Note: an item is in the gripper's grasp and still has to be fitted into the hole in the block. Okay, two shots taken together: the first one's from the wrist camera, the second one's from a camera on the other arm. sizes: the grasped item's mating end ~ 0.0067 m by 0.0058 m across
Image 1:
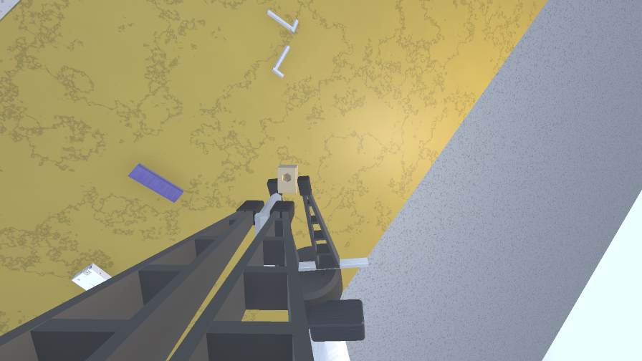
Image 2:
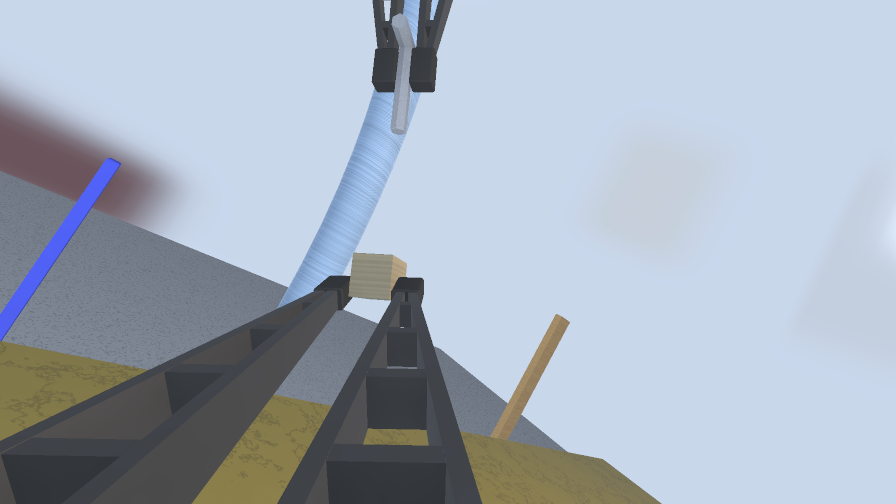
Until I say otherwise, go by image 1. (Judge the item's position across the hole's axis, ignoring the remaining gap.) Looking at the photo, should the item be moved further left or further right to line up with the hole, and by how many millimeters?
Further left, 1.0 mm
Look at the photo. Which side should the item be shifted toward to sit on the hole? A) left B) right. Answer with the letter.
A
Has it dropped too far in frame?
Yes
